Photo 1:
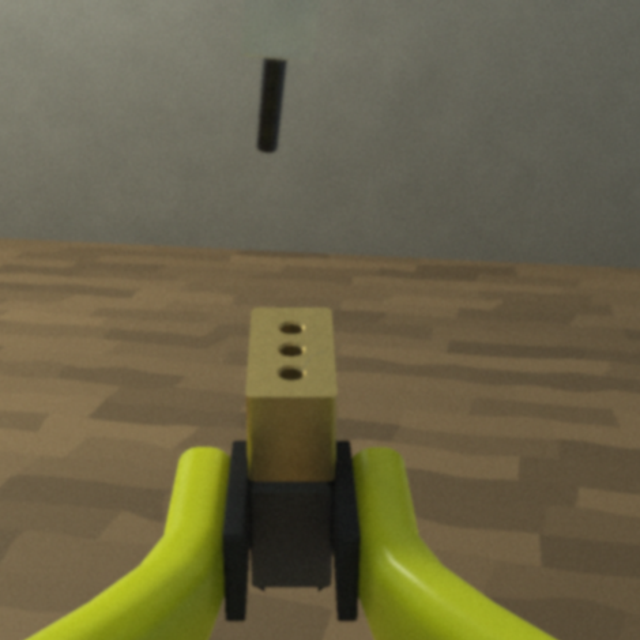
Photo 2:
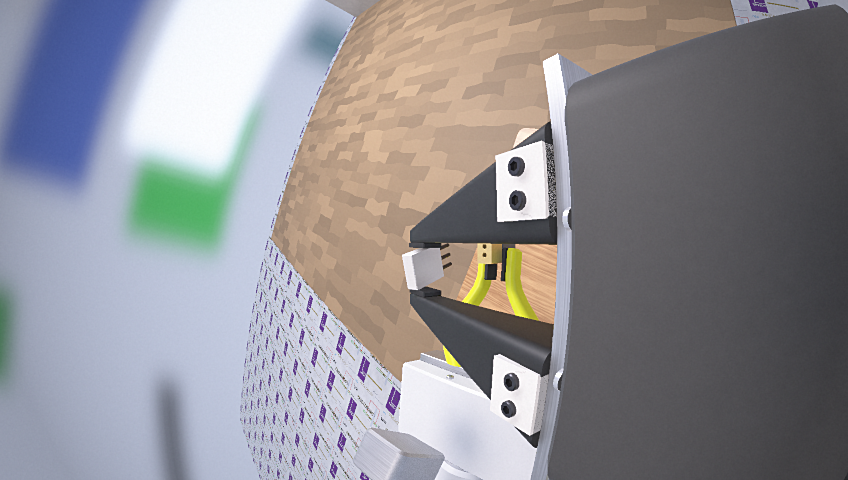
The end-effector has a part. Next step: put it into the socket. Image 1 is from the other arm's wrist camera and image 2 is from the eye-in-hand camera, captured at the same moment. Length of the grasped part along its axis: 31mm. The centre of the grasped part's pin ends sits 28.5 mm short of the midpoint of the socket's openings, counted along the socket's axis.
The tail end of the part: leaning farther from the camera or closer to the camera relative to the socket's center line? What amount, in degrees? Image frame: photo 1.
13.4 degrees closer
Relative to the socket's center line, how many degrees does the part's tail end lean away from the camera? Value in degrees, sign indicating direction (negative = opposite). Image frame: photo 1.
-13.4
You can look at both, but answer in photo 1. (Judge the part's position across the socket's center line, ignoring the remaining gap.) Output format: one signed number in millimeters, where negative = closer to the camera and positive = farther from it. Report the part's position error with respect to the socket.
-3.6
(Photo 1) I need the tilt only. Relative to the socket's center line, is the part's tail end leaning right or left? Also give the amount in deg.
5.7 degrees right
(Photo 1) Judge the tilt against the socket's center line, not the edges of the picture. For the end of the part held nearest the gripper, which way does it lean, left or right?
right
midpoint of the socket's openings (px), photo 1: (291, 349)
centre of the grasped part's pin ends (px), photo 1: (268, 118)
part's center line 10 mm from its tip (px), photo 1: (278, 21)
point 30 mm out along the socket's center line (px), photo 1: (291, 92)
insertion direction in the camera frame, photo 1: [0.00, 0.85, 0.53]
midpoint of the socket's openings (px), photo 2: (484, 246)
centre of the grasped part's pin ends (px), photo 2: (449, 254)
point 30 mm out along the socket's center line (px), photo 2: (450, 247)
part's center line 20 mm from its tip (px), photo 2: (425, 265)
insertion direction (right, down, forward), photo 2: [0.72, 0.00, 0.69]
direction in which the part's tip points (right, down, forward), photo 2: [0.63, -0.23, 0.74]
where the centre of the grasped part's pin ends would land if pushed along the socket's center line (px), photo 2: (481, 252)
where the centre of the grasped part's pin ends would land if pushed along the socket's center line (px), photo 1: (271, 365)
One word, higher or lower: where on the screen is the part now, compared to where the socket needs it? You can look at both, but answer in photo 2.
lower
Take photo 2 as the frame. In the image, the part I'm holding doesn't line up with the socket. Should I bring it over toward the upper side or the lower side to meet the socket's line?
upper
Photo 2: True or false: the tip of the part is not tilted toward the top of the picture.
False
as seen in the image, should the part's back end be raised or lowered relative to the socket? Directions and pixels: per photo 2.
it should be raised.
